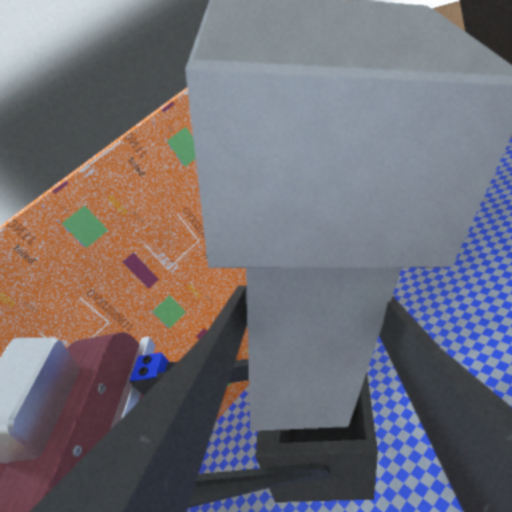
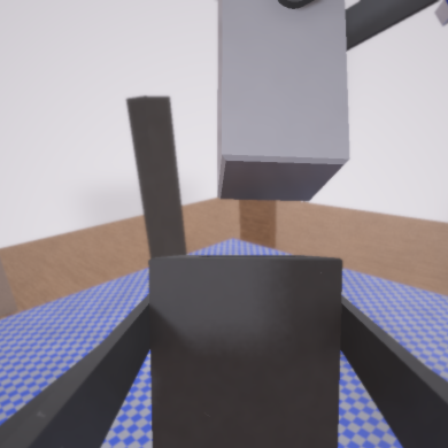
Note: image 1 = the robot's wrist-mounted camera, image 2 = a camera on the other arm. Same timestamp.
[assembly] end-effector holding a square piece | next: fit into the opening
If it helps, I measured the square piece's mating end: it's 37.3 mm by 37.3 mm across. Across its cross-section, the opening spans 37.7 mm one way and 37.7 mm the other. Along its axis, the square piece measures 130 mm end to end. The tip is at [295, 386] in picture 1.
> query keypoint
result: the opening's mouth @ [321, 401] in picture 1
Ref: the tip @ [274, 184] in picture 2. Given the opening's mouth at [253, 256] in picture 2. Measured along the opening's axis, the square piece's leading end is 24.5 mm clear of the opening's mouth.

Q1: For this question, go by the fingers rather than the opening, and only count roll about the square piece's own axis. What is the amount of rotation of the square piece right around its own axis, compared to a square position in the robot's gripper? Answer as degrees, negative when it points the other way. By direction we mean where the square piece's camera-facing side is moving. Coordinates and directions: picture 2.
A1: 4

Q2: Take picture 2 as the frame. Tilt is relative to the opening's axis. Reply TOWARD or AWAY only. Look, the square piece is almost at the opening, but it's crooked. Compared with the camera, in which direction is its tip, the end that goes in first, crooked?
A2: TOWARD

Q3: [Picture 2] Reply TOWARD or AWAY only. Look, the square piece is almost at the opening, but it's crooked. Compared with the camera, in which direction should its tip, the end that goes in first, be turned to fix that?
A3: AWAY

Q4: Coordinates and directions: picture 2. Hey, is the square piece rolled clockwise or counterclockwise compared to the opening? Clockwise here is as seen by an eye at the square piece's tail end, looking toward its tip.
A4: Counterclockwise

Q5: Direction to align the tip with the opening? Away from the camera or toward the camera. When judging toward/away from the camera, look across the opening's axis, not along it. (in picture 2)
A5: Away

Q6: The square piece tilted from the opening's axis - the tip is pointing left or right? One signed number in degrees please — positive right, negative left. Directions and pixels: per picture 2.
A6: 1

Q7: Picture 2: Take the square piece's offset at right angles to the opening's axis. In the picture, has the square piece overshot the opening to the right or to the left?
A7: It has overshot to the right.

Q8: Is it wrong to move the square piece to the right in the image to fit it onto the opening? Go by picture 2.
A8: Yes
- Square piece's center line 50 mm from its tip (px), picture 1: [306, 305]
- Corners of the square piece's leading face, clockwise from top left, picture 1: [253, 352], [331, 350], [344, 425], [253, 429]
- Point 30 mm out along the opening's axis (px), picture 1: [316, 364]
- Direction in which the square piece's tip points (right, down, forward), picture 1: [-0.07, 0.71, 0.70]
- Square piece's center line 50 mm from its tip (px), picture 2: [272, 46]
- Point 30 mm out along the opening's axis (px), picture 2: [253, 173]
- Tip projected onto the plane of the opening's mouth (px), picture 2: [273, 256]
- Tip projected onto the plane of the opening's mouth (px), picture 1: [301, 415]

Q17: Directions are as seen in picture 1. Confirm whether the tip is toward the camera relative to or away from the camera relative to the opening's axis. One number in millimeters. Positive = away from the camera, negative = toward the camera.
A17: -5.1

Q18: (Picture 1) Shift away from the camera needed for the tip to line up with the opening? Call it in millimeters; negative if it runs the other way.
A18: 5.1

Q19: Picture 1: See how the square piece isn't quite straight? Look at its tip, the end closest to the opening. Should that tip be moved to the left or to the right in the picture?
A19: Right

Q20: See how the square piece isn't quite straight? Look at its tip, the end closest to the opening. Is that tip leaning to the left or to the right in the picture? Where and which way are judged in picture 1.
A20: Left
